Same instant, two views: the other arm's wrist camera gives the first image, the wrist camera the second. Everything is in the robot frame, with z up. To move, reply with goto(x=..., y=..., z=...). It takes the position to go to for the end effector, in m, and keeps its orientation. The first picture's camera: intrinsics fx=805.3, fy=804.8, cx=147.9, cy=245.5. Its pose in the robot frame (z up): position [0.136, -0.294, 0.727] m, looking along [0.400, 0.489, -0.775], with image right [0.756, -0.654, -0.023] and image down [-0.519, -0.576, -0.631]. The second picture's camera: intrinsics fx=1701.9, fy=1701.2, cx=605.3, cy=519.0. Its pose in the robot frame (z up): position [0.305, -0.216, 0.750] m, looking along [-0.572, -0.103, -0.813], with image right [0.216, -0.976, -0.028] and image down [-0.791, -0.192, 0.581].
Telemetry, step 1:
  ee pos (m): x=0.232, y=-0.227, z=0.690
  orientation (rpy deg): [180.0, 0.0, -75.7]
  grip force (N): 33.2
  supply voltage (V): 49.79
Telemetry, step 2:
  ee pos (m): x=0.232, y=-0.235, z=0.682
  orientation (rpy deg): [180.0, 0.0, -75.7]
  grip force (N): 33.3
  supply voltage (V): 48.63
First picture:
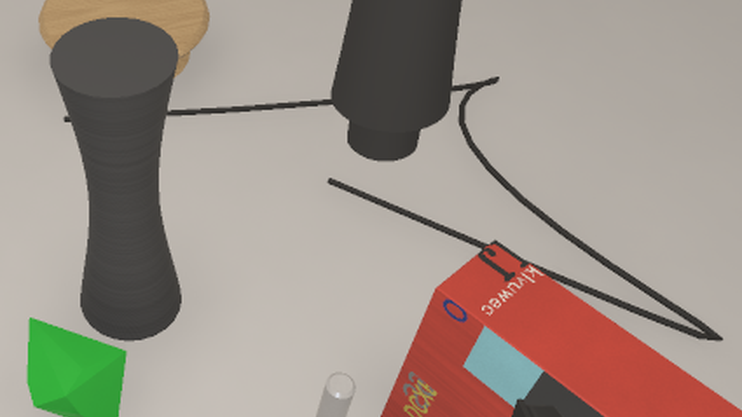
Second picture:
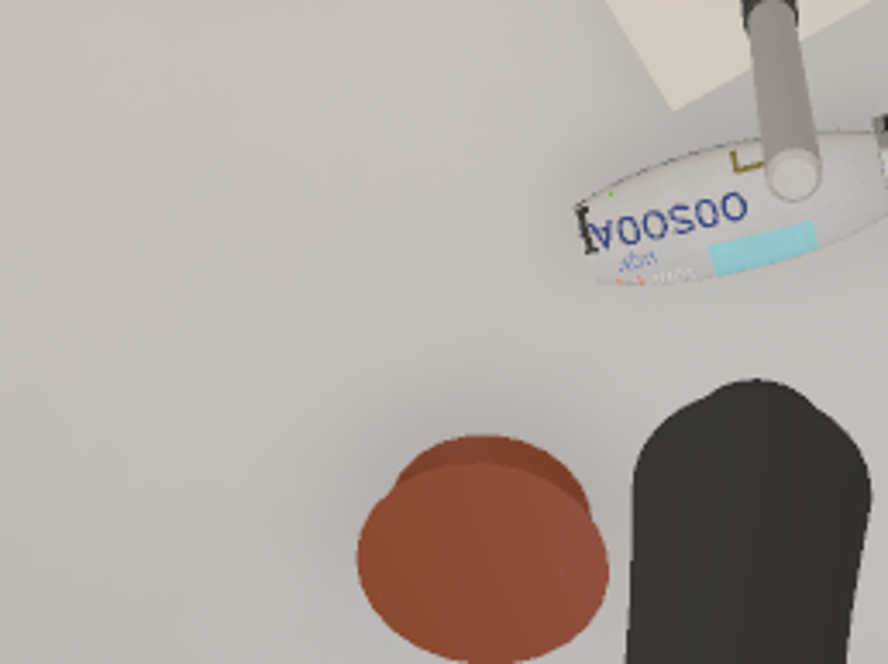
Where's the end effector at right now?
x=0.232, y=-0.235, z=0.682
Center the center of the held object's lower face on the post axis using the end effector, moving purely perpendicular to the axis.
goto(x=0.227, y=-0.244, z=0.682)
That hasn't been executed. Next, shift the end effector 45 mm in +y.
goto(x=0.232, y=-0.190, z=0.682)
